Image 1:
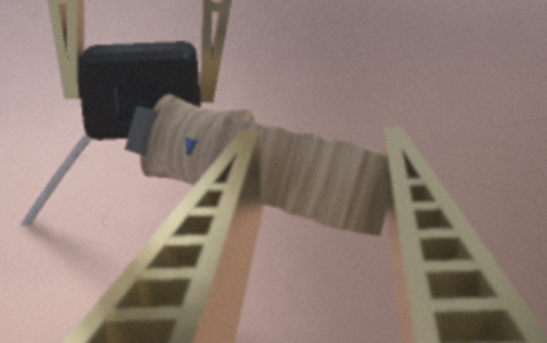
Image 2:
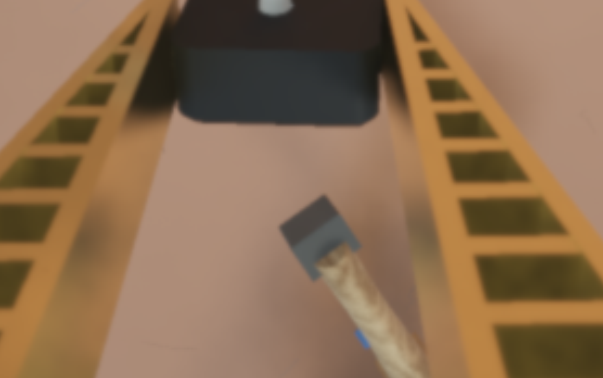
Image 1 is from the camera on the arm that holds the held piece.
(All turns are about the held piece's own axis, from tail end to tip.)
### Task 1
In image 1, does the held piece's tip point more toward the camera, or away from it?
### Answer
Away
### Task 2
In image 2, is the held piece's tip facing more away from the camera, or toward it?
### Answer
Toward
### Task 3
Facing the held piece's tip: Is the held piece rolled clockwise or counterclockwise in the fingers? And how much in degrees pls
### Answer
22 degrees counterclockwise
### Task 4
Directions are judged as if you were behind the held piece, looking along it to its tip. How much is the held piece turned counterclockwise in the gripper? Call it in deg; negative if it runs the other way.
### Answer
-22
